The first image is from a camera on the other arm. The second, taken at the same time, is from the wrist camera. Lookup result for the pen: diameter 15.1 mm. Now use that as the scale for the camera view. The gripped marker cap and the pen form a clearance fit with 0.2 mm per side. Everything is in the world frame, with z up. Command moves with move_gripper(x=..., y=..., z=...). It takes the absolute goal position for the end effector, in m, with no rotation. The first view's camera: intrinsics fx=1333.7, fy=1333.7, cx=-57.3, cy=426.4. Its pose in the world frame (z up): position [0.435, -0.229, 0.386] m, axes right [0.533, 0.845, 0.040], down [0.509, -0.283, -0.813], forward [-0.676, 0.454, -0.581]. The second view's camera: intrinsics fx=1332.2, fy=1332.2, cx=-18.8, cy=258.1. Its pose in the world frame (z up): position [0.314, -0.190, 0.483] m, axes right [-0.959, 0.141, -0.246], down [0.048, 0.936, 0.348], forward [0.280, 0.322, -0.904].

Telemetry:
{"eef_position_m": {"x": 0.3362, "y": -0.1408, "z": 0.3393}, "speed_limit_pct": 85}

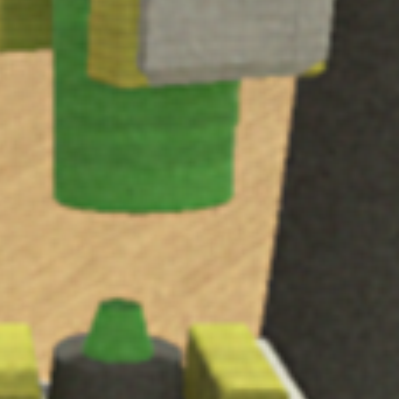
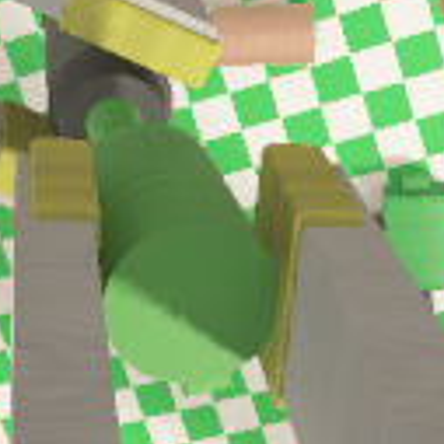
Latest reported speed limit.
85%

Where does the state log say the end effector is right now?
{"x": 0.3362, "y": -0.1408, "z": 0.3393}
